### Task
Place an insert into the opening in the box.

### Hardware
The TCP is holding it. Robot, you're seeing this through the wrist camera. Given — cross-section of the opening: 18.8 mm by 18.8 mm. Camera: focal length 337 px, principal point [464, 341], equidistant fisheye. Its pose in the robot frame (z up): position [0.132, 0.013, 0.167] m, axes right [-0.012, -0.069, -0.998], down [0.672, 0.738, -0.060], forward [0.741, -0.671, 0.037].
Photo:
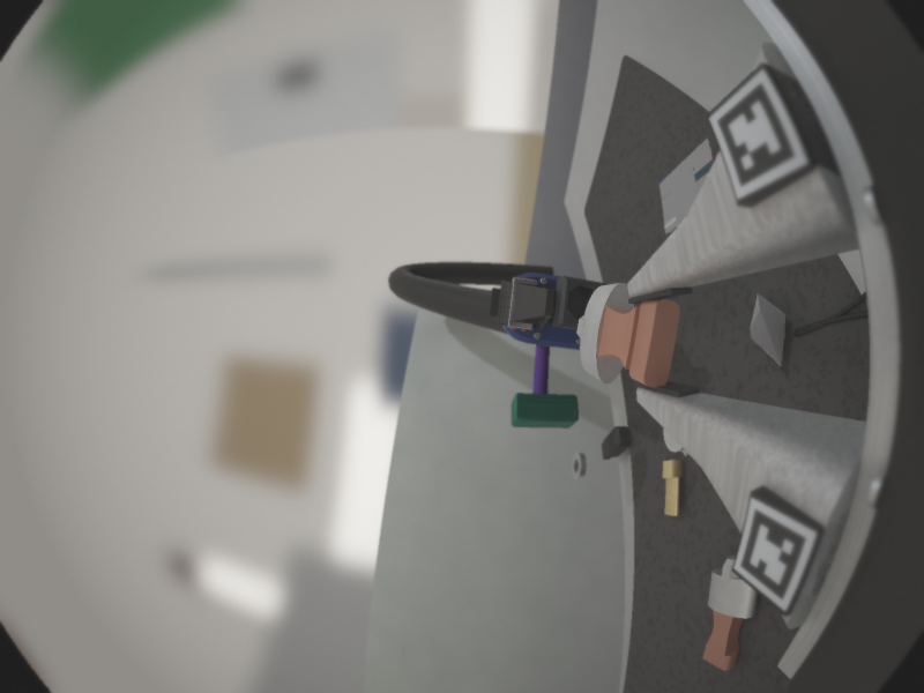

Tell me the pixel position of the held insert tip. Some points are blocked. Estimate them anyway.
[590, 328]

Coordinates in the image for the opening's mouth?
[584, 302]

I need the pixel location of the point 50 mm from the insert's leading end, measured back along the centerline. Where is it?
[631, 337]

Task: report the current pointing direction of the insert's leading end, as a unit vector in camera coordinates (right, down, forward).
[0.05, -0.10, 0.99]

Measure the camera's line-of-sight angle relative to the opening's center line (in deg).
20°

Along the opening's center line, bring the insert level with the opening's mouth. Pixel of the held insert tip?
[574, 328]

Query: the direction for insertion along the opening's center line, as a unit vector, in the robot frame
[0.71, -0.70, 0.02]

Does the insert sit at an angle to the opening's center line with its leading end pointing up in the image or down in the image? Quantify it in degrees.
Up, 4°

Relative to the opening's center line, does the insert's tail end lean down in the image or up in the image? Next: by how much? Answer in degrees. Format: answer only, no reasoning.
Down, 4°

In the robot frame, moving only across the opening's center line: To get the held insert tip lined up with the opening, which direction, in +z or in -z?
-z

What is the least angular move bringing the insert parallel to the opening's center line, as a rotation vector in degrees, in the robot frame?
[-1, -1, 4]

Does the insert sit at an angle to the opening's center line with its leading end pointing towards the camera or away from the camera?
Away

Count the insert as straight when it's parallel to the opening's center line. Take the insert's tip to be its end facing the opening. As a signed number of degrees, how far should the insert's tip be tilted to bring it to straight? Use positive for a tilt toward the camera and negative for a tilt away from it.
+2°

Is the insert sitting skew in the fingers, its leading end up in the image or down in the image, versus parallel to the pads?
Up

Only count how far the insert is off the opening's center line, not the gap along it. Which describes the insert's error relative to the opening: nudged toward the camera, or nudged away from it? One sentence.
It's nudged toward the camera.

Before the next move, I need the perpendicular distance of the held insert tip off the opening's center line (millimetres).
16.5 mm
